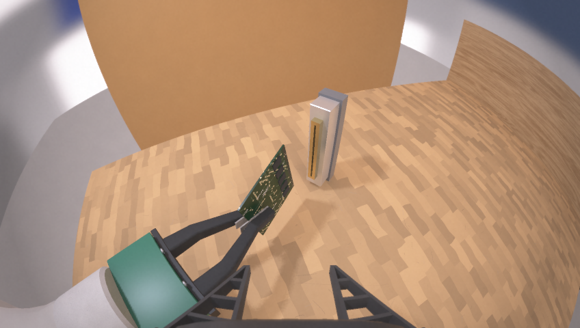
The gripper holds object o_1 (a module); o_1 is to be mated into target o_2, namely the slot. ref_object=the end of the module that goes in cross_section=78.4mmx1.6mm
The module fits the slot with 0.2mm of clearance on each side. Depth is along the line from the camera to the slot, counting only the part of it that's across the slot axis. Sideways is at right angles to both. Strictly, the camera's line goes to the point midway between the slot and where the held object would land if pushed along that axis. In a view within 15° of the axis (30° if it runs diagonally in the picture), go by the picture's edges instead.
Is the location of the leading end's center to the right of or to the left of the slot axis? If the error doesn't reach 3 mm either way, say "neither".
left
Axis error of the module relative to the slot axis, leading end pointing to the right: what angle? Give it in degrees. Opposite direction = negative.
-9
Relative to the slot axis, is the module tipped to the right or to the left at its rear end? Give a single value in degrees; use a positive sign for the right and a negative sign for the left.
9
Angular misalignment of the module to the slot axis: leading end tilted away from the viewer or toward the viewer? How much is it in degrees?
7° toward
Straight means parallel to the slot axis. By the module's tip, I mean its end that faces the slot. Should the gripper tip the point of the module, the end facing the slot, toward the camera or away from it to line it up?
Away from it
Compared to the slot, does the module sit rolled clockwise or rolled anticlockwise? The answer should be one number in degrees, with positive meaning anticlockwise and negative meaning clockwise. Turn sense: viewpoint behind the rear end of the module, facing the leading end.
0
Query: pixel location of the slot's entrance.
[313, 153]
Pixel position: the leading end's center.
[289, 167]
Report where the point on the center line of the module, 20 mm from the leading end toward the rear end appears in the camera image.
[279, 183]
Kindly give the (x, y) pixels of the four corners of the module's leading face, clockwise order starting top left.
[283, 145], [284, 145], [293, 184], [292, 184]
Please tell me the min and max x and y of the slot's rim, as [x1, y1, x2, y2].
[310, 126, 316, 176]
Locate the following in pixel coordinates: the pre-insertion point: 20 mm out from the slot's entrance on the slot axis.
[303, 165]
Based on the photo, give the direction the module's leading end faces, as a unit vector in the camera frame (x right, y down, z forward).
[0.49, -0.76, 0.42]
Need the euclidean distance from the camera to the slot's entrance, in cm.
23.0 cm
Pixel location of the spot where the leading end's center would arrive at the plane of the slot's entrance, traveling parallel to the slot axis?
[305, 150]
